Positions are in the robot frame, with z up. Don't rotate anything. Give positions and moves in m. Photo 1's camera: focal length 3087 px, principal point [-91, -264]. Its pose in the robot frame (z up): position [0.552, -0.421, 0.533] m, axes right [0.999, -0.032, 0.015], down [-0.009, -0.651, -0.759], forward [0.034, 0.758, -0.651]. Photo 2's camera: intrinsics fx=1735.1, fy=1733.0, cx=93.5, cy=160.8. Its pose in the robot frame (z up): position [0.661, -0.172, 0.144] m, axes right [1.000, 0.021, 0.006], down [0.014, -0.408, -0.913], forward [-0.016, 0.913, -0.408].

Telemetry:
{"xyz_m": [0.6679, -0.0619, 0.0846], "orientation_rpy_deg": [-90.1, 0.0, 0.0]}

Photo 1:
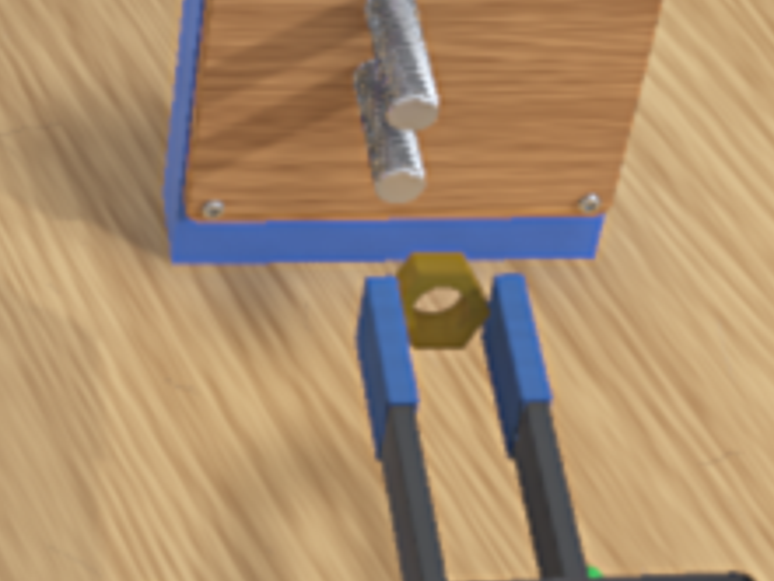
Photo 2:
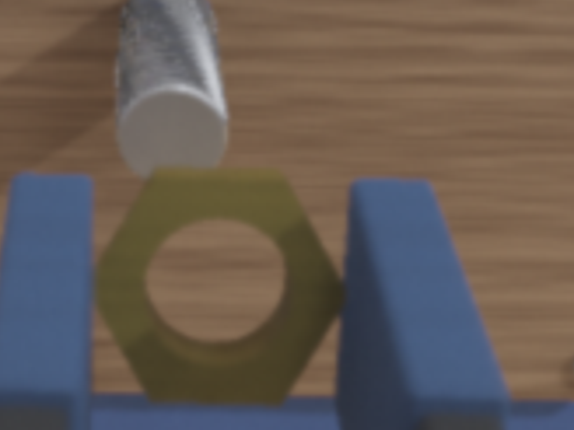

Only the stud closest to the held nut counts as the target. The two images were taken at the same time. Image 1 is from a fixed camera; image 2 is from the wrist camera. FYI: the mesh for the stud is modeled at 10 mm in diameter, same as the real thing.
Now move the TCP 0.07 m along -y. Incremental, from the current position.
[0.0000, -0.0700, 0.0000]
